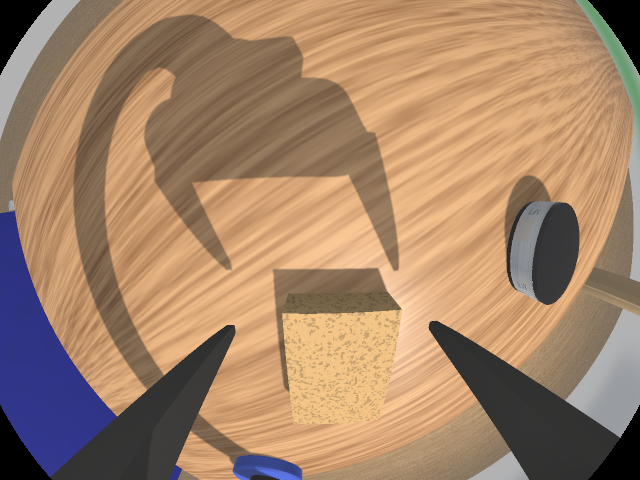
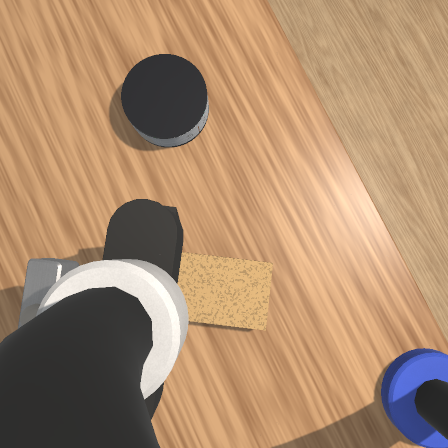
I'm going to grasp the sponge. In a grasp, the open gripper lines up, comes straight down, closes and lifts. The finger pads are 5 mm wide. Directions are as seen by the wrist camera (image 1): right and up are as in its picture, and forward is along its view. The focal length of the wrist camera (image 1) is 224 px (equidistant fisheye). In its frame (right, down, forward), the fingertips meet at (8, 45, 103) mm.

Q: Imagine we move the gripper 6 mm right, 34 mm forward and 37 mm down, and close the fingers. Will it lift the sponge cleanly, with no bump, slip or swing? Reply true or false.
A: true

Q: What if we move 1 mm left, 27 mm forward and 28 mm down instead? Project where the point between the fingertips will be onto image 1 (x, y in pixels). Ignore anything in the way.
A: (330, 354)

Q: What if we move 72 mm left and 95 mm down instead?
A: (227, 439)

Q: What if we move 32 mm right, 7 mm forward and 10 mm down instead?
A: (392, 340)
